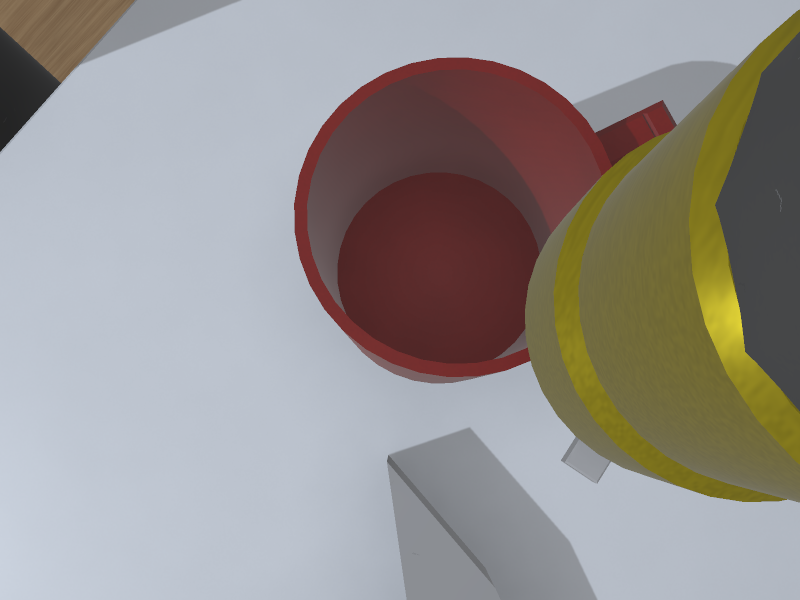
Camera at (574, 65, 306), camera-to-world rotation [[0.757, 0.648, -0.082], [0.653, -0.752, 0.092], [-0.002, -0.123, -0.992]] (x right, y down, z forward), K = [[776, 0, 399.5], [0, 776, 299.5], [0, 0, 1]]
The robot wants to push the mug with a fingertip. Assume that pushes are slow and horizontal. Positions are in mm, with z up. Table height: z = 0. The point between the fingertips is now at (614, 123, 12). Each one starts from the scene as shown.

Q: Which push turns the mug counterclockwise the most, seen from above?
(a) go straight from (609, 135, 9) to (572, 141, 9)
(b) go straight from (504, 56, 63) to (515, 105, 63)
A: (a)

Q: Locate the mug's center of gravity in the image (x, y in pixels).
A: (460, 245)

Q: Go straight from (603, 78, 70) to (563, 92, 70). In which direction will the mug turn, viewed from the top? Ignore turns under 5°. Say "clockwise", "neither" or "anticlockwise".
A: clockwise

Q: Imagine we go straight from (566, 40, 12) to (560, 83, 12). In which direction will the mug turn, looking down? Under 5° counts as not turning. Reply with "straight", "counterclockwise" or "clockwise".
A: straight

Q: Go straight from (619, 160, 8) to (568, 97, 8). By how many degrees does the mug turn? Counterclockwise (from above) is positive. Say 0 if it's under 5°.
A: -43

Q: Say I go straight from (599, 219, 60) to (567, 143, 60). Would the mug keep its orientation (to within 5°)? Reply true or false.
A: true
